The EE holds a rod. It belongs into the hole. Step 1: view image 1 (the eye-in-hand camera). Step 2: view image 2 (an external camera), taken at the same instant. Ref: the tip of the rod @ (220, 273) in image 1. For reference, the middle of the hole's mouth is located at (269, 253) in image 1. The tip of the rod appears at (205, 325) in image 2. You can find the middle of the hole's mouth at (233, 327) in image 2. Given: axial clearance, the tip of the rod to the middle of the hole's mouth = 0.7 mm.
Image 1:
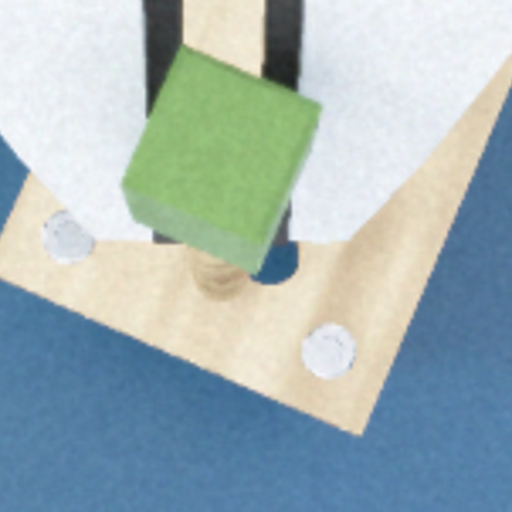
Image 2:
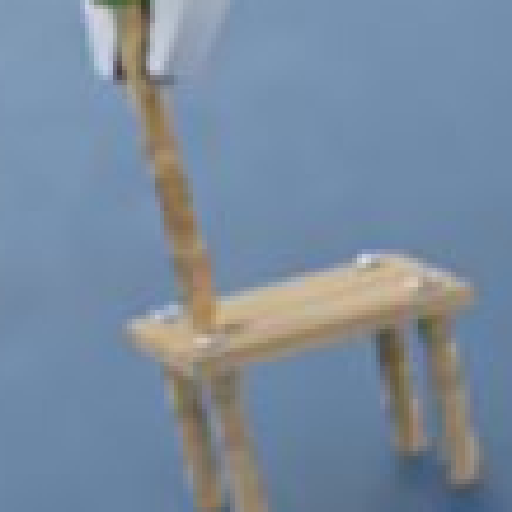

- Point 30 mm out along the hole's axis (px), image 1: (297, 206)
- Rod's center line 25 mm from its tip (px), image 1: (221, 239)
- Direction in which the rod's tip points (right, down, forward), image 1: [-0.01, 0.11, 0.99]
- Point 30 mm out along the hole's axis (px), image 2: (191, 139)
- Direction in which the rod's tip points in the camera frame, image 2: [0.19, 0.93, 0.33]
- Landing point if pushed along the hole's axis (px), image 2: (206, 330)
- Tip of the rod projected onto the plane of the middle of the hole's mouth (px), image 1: (220, 274)
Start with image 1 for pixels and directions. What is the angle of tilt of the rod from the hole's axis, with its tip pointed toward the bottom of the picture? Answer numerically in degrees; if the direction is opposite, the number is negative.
0
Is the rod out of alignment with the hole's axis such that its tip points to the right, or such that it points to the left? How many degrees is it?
2° right
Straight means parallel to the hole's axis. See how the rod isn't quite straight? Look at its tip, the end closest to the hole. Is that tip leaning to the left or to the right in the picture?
Right
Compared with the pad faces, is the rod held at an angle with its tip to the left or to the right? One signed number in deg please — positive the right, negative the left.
0
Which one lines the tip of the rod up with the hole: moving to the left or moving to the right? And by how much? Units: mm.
4 mm right
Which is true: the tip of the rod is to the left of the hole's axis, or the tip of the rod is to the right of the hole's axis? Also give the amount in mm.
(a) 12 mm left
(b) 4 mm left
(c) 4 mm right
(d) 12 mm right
b
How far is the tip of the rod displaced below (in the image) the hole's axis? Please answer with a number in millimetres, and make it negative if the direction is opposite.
2
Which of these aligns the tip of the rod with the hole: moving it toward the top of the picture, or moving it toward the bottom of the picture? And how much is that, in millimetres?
2 mm up
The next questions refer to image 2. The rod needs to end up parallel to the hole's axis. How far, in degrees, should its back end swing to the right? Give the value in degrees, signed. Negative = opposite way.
1
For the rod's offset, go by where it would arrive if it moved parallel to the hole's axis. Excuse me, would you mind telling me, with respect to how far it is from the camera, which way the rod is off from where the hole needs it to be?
Too far from the camera
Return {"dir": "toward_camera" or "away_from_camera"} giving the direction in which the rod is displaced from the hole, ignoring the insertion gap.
{"dir": "away_from_camera"}
